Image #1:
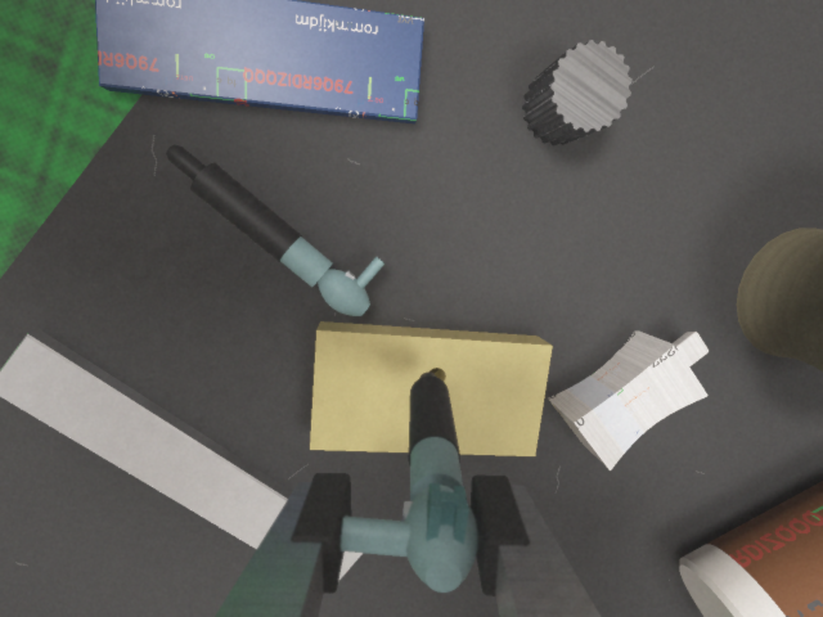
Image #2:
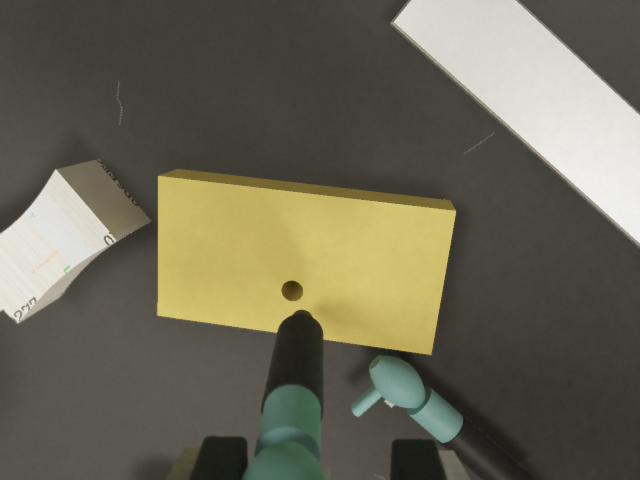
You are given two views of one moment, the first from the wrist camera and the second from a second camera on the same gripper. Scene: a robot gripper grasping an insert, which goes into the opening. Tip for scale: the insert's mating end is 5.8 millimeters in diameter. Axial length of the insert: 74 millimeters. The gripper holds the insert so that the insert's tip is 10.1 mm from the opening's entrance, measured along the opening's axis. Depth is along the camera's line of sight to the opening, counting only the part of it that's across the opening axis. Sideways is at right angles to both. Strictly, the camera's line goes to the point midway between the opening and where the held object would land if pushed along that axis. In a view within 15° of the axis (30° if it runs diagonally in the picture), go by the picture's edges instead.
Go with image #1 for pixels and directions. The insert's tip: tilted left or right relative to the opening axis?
right

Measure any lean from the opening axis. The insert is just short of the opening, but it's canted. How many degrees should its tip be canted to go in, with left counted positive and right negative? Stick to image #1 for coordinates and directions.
+7°

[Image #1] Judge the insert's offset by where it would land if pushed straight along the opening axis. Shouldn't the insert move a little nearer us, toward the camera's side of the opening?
No

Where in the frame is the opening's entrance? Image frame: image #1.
(436, 376)

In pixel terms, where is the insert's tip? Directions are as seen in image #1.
(428, 378)

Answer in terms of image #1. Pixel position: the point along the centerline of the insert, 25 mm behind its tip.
(431, 417)

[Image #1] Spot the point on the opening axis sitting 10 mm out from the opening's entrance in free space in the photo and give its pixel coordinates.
(441, 387)

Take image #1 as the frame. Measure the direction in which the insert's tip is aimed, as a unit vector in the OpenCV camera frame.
[0.01, -0.23, 0.97]

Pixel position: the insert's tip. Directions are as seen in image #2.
(302, 317)

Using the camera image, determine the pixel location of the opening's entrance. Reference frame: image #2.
(292, 291)

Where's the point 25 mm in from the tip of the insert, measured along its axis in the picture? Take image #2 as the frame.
(297, 362)

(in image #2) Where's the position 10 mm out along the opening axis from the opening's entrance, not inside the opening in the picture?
(285, 305)

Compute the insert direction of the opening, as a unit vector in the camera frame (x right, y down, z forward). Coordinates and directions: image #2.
[0.12, -0.27, 0.95]

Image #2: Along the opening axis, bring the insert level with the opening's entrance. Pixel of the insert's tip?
(307, 302)

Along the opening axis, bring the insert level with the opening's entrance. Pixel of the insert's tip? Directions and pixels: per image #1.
(423, 368)

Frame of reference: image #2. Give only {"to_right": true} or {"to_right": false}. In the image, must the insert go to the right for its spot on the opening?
{"to_right": false}

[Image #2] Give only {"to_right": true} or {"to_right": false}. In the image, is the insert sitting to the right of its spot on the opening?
{"to_right": true}

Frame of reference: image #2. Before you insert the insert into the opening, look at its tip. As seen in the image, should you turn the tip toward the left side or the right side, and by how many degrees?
The right side, 5 degrees
